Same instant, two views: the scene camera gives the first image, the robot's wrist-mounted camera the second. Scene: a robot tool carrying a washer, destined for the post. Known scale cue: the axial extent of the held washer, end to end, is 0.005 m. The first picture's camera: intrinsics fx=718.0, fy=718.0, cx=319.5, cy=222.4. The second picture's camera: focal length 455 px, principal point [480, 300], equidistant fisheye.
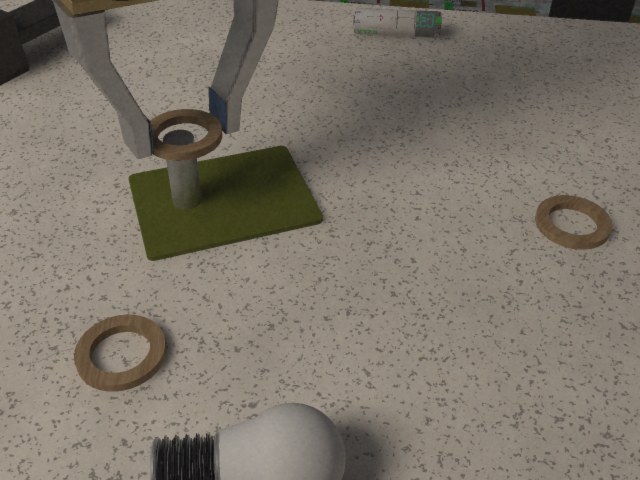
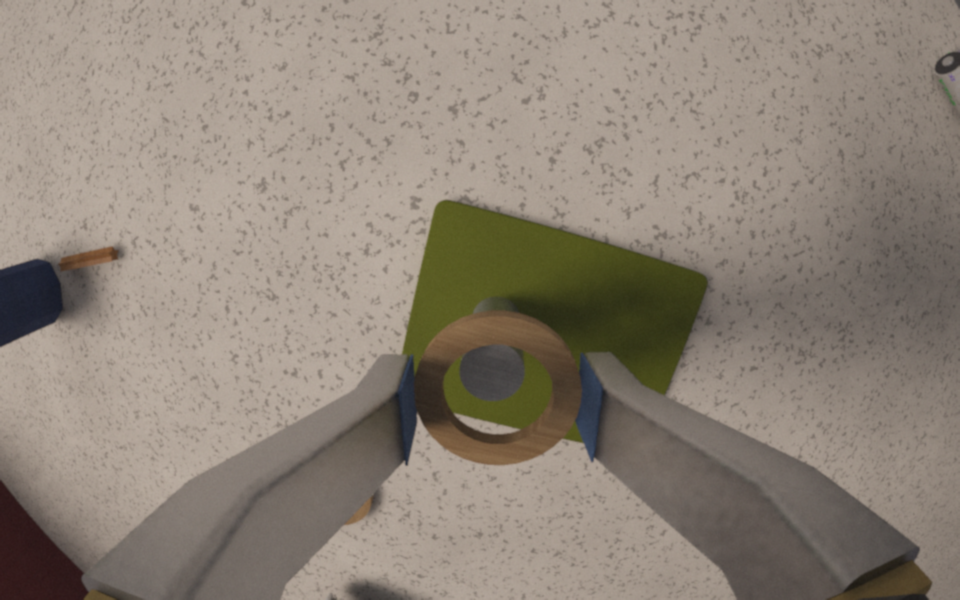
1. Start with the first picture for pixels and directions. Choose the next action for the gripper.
It's lined up and straight, so push it straight on.
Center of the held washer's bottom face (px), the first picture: [183, 137]
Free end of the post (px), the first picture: [178, 138]
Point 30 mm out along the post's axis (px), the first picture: [171, 91]
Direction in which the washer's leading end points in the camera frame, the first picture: [-0.01, 0.75, 0.66]
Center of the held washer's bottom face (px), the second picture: [497, 388]
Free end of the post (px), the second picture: [491, 372]
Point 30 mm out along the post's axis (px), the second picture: [486, 433]
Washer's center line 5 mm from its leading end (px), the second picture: [497, 396]
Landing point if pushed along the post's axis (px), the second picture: [497, 385]
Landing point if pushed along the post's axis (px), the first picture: [183, 140]
